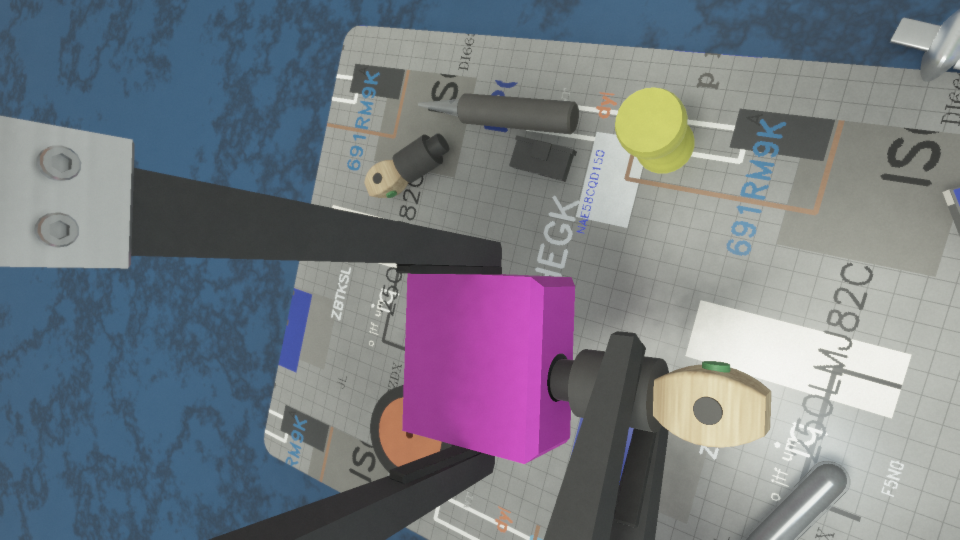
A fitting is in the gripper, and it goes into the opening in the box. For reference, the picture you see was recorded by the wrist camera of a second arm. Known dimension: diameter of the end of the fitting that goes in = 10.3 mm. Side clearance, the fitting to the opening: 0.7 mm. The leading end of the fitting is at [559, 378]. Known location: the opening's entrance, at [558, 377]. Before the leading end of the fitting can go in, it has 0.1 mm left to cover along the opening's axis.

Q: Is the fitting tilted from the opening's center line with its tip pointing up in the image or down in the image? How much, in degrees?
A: 0 degrees
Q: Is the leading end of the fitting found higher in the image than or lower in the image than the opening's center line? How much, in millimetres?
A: 0 mm
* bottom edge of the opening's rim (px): [555, 400]
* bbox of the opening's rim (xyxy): [547, 354, 569, 400]
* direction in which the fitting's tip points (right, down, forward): [-0.81, -0.03, 0.58]
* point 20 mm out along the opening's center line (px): [635, 389]
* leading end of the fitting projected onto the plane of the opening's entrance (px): [558, 378]
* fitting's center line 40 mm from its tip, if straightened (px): [728, 406]
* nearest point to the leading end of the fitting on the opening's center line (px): [559, 377]
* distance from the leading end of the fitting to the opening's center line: 0 mm
